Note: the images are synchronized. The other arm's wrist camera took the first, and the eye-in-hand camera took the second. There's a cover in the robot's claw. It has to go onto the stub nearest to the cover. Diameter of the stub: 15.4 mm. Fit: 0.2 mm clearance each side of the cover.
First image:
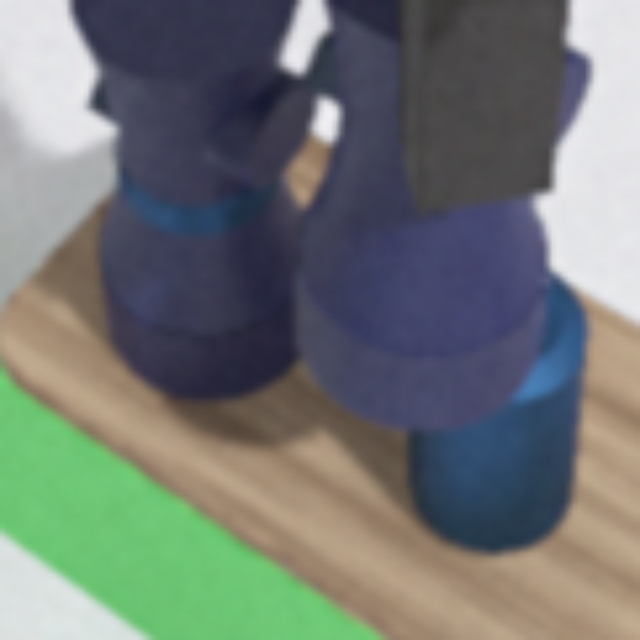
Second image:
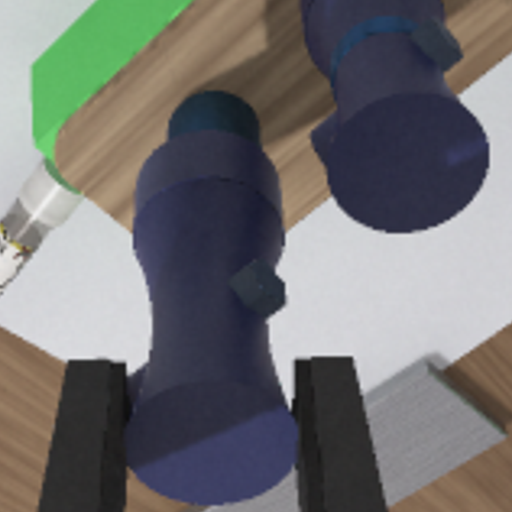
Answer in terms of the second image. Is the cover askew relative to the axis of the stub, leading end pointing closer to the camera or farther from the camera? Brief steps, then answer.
If it were straight, the cover would be seen about 32° from end-on
It's seen about 34° from end-on
Its back end leans 34 - 32 = 2° farther from the camera, so its leading end points closer to the camera
So: closer
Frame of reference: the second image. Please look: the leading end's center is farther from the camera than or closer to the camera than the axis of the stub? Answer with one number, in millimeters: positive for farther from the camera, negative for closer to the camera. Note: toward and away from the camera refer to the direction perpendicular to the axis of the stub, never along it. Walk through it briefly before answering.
The second image: leading end at [208, 192], stub at [215, 229]
The first image: leading end at [417, 327], stub at [499, 312]
Let g be the gap along the axis, d the offset away from the second image's camera, and s the offset to the right in the second image
s ≈ -1.0 mm
In the second image it looks -5.4 mm out along the axis: 0.56 g + 0.83 d = -5.4
In the first image it looks -6.8 mm across the axis (right is positive): 0.97 d - 0.26 s = -6.8
Solving: g = 1.1 mm, d = -7.3 mm
So: -7.3
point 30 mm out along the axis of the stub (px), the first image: [509, 103]
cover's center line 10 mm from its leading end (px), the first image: [422, 261]
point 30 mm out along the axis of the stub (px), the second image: [218, 358]
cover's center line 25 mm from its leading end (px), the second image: [209, 301]
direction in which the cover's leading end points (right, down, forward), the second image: [-0.01, -0.67, 0.74]
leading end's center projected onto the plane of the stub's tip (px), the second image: [208, 187]
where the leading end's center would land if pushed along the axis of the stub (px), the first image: [417, 334]
